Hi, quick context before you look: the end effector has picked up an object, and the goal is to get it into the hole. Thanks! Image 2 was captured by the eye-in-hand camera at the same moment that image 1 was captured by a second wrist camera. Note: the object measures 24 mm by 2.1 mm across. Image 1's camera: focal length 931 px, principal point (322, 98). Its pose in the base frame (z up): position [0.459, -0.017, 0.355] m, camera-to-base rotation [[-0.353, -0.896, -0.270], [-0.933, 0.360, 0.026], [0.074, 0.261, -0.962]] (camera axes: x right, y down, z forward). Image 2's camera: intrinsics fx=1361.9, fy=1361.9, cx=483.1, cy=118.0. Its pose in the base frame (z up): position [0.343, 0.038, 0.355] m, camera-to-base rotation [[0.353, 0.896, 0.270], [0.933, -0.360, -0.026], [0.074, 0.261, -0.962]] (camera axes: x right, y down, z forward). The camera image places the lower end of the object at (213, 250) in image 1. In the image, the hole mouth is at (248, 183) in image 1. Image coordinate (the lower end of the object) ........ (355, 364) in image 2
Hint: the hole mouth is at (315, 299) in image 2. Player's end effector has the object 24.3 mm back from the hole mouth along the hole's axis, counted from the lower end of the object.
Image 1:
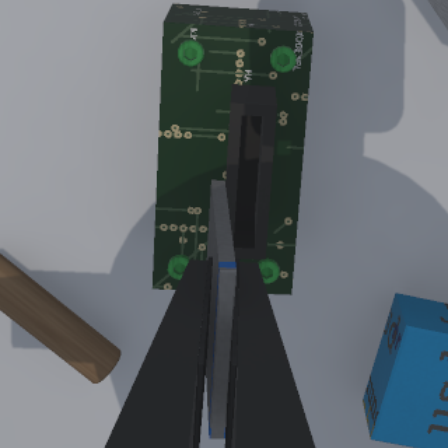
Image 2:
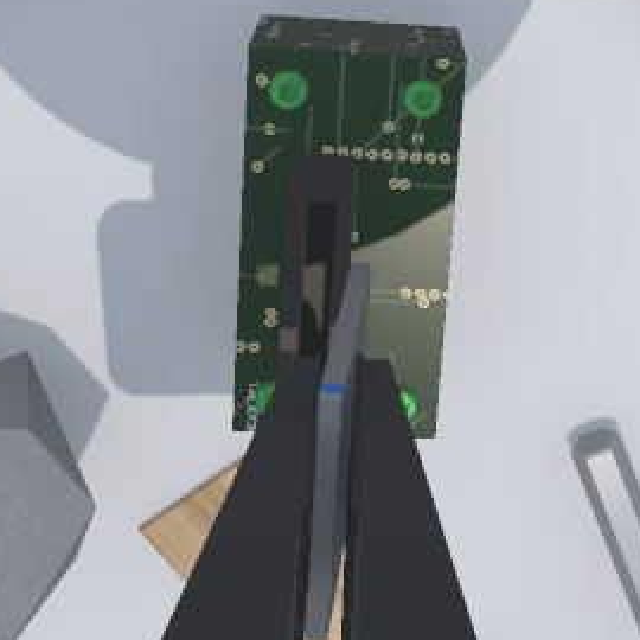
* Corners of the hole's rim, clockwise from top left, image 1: (241, 115), (264, 116), (254, 248), (233, 247)
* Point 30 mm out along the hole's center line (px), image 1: (248, 251)
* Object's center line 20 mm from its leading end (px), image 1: (218, 311)
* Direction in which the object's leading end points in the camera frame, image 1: [-0.15, -0.27, 0.95]
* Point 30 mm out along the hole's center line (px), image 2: (302, 409)
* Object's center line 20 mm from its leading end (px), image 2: (336, 454)
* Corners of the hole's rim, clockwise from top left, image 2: (304, 201), (336, 203), (325, 392), (294, 391)
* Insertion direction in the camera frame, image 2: [-0.07, -0.26, 0.96]
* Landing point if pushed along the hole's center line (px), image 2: (358, 281)
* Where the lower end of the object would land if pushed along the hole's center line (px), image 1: (218, 195)

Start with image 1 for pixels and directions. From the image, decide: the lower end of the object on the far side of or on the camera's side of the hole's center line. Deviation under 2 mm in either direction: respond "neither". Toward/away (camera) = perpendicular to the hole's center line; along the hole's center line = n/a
Far side

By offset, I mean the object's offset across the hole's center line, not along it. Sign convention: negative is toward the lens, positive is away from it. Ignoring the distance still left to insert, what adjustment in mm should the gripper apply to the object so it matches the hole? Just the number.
-2.6

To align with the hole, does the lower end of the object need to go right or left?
Right

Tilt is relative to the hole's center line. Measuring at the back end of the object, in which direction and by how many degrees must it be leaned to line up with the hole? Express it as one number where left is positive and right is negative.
+4°
